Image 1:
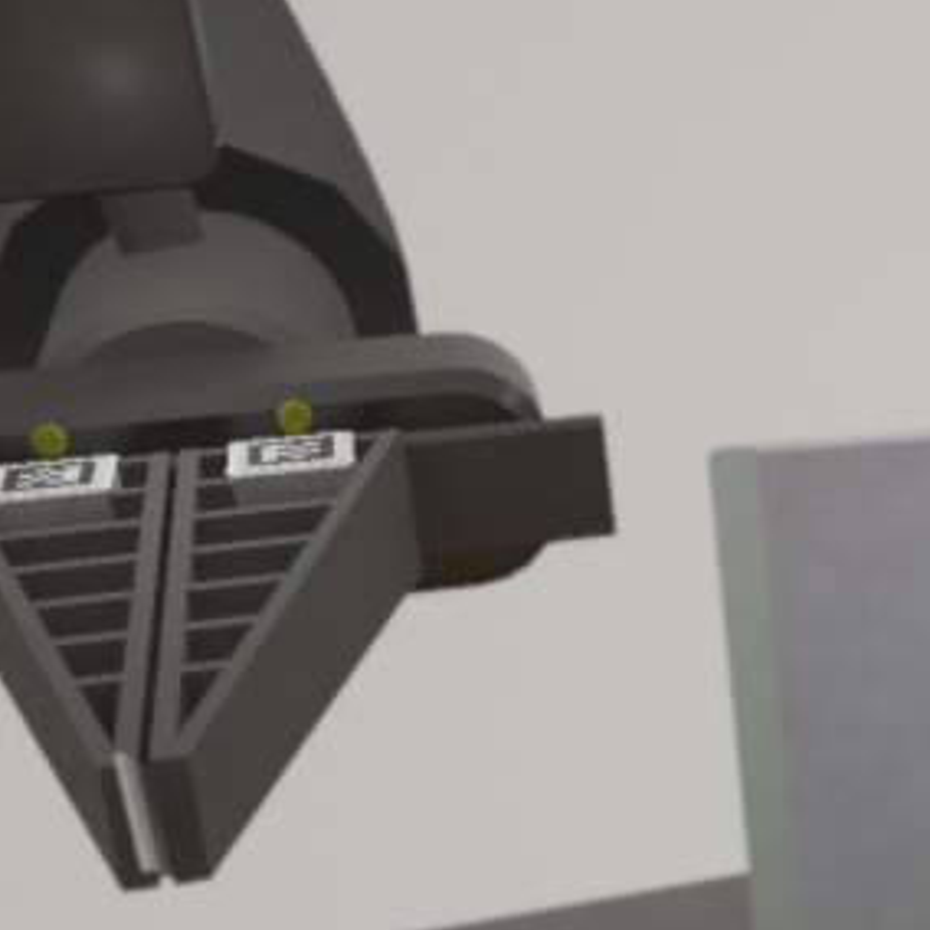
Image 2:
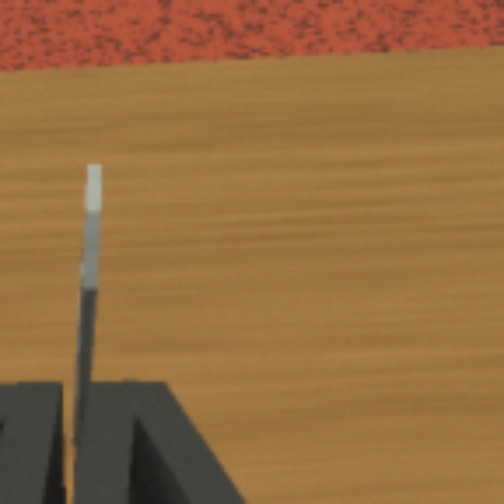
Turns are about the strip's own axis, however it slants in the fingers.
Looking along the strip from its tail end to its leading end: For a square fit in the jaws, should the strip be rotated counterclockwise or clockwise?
counterclockwise
